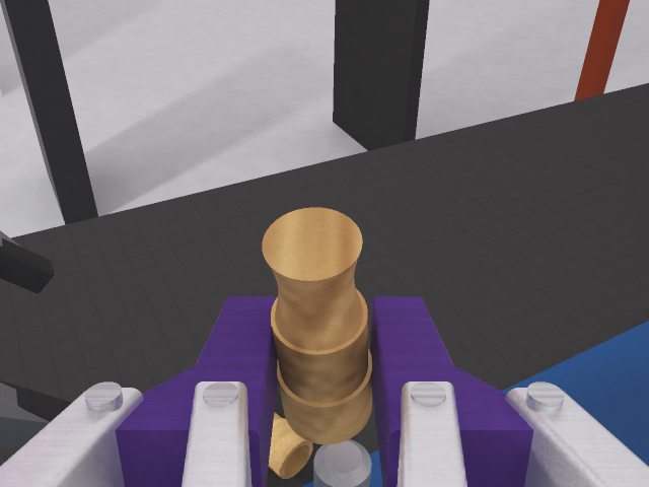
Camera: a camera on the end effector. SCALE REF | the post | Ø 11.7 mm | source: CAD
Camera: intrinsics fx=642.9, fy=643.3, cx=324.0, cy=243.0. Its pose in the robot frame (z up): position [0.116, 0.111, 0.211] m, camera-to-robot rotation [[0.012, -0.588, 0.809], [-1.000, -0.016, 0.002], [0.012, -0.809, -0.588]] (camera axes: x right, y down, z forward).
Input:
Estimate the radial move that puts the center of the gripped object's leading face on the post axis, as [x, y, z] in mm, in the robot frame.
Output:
[-2.3, -3.2, 0.0]

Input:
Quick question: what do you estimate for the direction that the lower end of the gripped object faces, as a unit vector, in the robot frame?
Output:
[0.19, -0.06, -0.98]

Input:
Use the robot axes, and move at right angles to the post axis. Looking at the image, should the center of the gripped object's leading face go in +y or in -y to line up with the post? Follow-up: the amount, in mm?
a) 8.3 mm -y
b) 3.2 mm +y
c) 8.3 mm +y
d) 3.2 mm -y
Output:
d

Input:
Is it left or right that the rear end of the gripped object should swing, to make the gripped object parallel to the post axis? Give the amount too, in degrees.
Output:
3° right

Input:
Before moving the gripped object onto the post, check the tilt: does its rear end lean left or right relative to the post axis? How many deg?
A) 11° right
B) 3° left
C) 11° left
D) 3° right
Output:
B

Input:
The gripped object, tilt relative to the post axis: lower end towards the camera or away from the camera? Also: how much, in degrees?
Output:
11° away

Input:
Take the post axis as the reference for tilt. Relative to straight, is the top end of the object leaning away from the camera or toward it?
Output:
It leans 11 degrees toward the camera.

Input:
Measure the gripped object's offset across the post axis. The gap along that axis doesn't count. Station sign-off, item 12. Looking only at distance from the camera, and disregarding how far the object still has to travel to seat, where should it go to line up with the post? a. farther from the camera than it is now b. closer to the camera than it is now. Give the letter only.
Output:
b

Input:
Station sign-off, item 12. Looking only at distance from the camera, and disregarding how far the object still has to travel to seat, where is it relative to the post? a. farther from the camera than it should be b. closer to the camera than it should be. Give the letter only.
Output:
a

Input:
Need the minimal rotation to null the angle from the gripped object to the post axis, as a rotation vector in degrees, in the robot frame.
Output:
[4, 11, 0]

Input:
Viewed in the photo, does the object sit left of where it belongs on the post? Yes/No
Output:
Yes

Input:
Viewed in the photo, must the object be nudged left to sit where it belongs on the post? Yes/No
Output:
No

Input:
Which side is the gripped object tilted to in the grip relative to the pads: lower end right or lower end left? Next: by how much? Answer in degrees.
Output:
3° right
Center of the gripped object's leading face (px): (327, 403)
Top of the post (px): (342, 456)
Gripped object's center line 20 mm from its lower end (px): (321, 343)
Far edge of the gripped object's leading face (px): (329, 365)
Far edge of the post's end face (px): (343, 440)
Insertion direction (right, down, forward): [-0.01, 0.81, 0.59]
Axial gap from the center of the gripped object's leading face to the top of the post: 13.1 mm
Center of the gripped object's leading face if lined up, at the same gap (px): (344, 413)
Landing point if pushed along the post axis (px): (326, 446)
